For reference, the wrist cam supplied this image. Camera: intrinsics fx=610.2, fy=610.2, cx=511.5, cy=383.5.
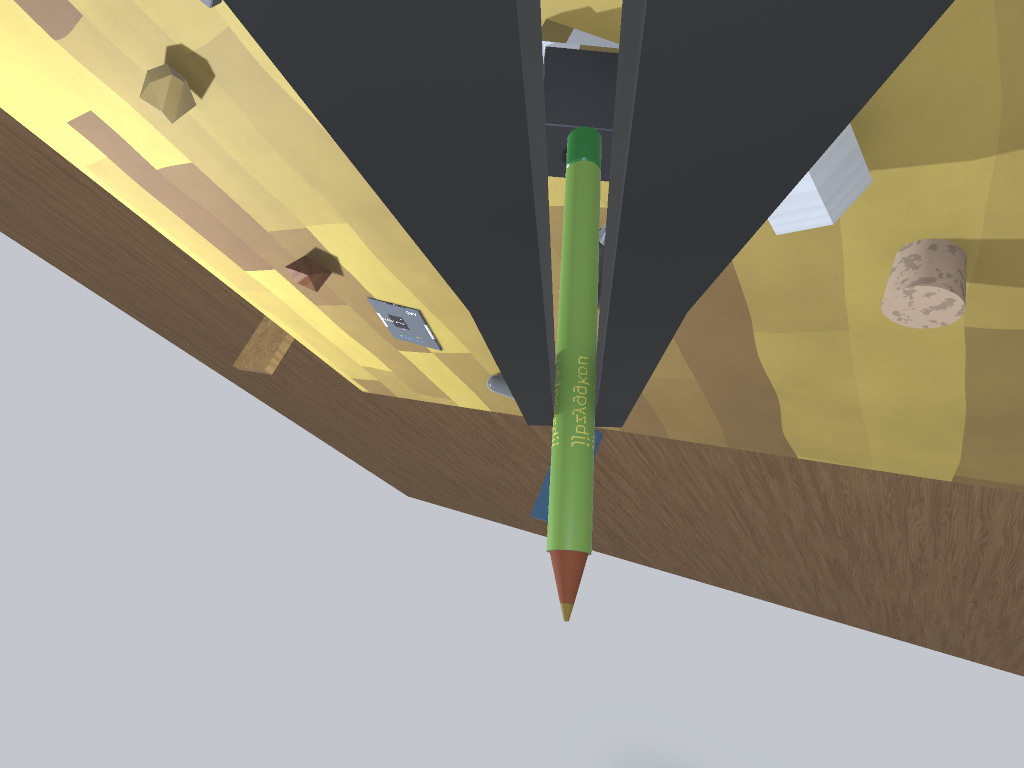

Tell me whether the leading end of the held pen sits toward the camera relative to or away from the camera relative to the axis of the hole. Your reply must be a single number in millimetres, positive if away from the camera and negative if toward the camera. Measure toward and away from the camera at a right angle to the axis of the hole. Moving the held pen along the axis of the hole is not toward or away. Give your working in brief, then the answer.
Leading end at (584, 136), hole at (577, 156)
Gap along the axis ≈ 12.0 mm
Pushed straight in, it lands at (584, 105)
Its miss has a component of 50.7 px toward the camera
Scale that way ≈ 2.43 px/mm
Offset = 50.7 / 2.43 = 20.9 mm
Final answer: -20.9
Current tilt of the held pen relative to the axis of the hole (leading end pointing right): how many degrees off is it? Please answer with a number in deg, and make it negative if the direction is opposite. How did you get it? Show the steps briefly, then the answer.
Leading end at (584, 136)
50 mm back along its center line: (579, 286)
If it were straight, that would be at (583, 286)
The difference has a component of 4.2 px left
At about 3.89 px/mm, that's 4.2 / 3.89 = 1.1 mm
Its rear end leans asin(1.1 / 50) = 1° that way, so its leading end points right
Final answer: 1
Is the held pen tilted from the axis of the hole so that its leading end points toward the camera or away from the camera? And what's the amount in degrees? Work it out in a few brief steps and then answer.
Leading end at (584, 136)
50 mm back along its center line: (579, 286)
If it were straight, that would be at (583, 286)
The difference has a component of 0.2 px away from the camera
At about 2.04 px/mm, that's 0.2 / 2.04 = 0.1 mm
Its rear end leans asin(0.1 / 50) = 0° that way
Final answer: 0°
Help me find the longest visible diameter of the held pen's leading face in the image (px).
27 px
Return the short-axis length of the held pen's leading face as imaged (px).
20 px
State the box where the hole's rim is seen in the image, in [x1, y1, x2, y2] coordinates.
[561, 144, 593, 167]
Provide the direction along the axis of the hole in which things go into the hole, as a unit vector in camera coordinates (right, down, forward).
[0.05, -0.93, 0.38]
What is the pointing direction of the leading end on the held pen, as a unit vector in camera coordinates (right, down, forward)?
[0.07, -0.93, 0.37]
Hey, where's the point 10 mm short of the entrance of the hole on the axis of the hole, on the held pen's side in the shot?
(576, 181)
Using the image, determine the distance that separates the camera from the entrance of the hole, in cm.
21.5 cm
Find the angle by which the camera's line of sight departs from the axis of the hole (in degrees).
47°
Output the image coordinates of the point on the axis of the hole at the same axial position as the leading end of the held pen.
(576, 186)
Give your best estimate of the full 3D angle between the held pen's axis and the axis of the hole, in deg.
1°
